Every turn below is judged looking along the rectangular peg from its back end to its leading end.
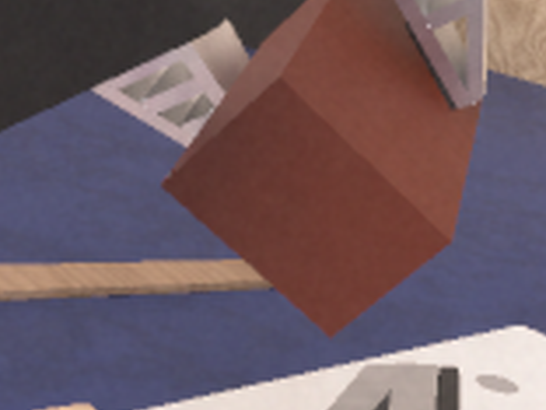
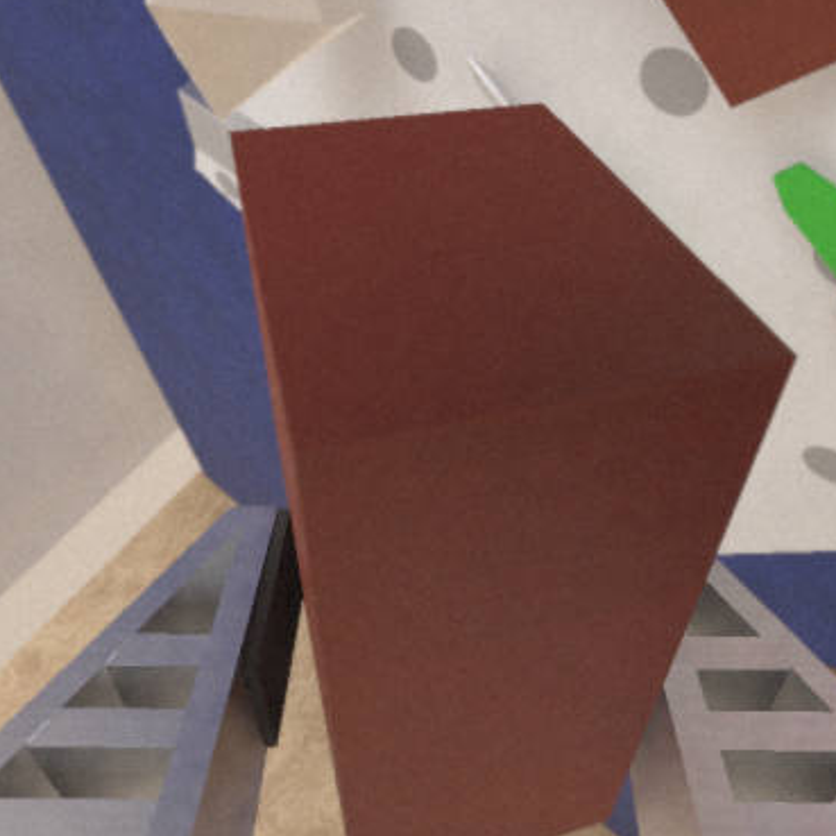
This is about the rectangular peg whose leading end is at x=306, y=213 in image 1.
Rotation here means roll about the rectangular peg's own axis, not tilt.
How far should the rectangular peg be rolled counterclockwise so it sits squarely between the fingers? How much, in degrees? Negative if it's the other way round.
17
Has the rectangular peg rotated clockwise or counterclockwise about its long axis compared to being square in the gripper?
Clockwise
